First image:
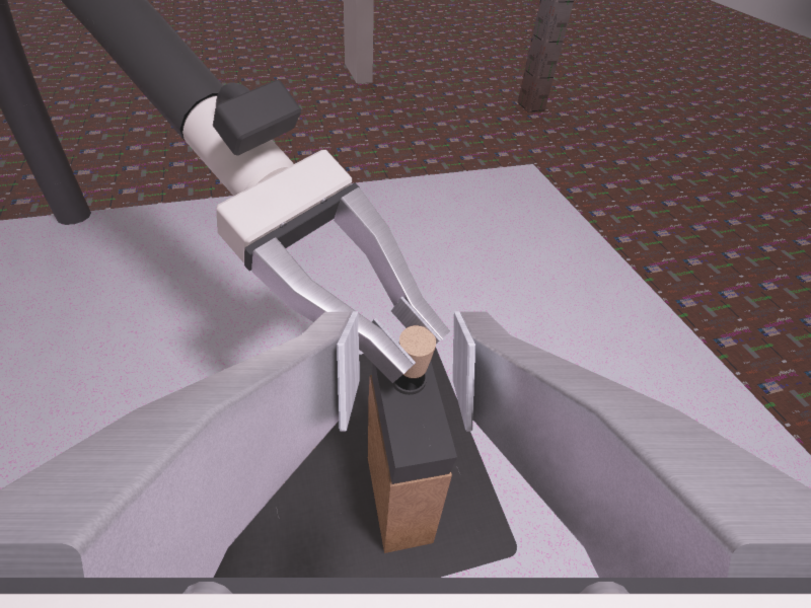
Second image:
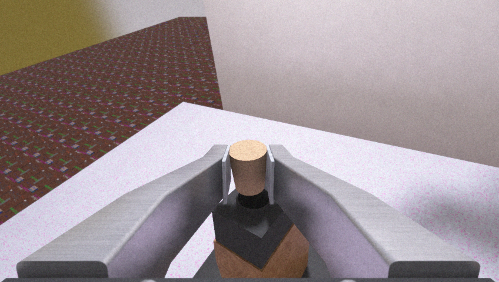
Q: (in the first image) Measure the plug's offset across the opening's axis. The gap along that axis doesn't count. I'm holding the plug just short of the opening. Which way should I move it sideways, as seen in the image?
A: Left.
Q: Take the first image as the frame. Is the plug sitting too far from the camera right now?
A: Yes
